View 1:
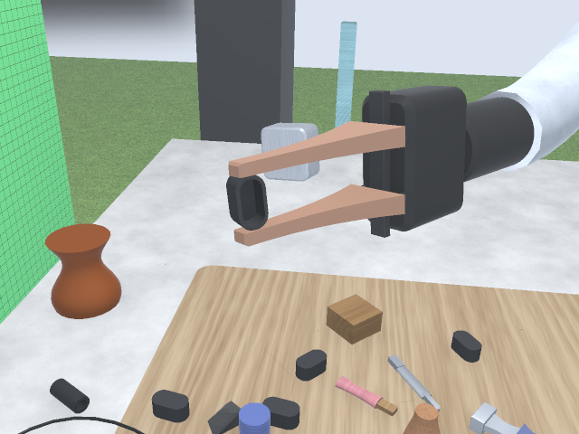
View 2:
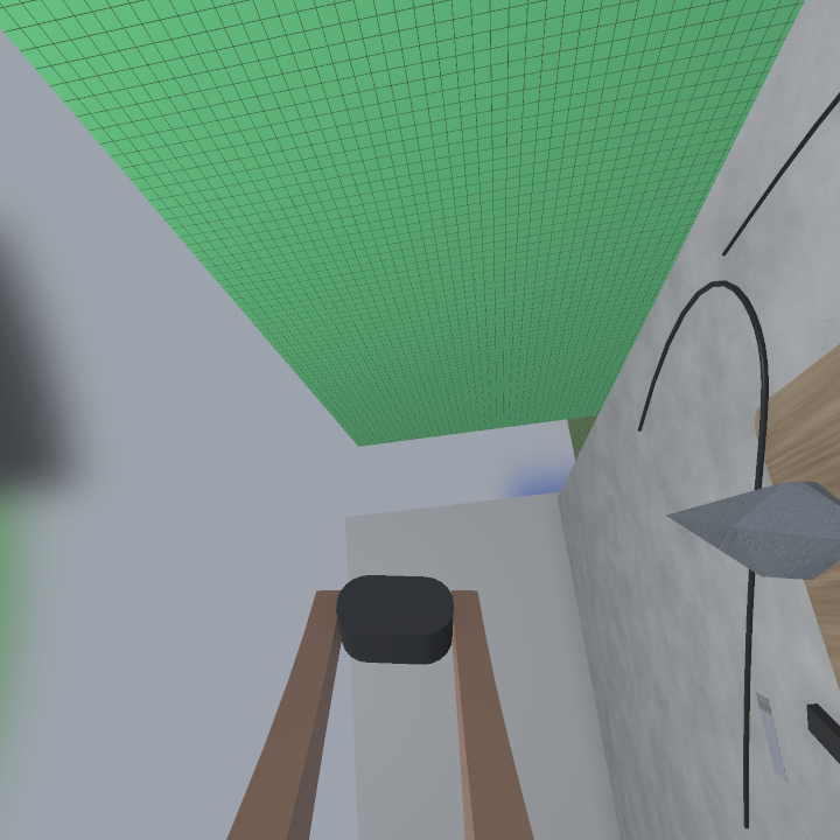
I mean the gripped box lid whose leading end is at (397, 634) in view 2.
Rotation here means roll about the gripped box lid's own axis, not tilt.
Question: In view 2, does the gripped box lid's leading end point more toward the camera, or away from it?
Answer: Away

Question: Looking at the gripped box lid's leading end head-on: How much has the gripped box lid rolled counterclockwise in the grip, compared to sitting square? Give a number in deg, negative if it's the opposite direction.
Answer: 3

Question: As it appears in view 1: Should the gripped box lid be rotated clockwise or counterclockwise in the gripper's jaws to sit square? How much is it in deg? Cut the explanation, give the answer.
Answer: Clockwise, 3 degrees
